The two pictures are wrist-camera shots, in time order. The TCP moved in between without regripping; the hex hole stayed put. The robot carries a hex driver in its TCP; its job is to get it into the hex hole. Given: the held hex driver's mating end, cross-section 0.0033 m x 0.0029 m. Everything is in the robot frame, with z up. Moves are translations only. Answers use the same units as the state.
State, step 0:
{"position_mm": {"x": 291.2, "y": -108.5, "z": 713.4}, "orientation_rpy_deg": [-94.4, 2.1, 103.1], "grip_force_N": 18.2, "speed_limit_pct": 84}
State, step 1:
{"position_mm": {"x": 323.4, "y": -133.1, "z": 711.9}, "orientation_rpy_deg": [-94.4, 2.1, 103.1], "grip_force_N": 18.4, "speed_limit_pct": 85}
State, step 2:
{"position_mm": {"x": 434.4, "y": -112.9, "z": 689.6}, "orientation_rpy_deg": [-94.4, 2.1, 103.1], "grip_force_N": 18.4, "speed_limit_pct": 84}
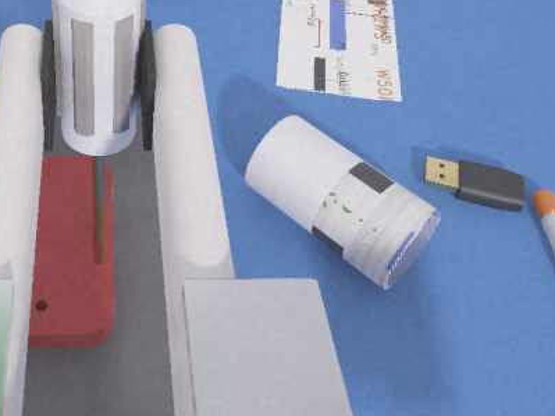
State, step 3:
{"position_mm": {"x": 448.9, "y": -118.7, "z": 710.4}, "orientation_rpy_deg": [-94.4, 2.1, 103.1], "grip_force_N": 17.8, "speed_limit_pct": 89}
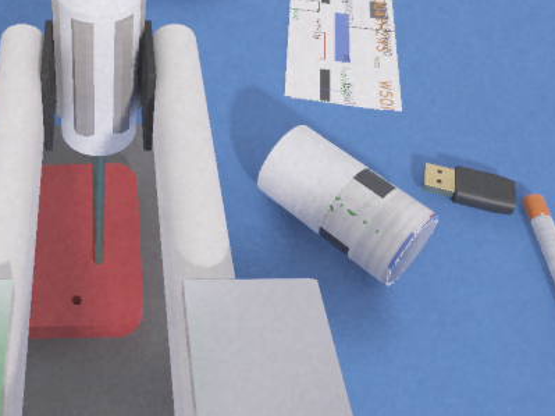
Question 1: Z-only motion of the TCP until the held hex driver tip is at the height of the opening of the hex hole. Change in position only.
{"x": 0.0, "y": 0.0, "z": -27.5}

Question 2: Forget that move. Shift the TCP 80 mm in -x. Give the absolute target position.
{"x": 368.9, "y": -118.7, "z": 710.4}
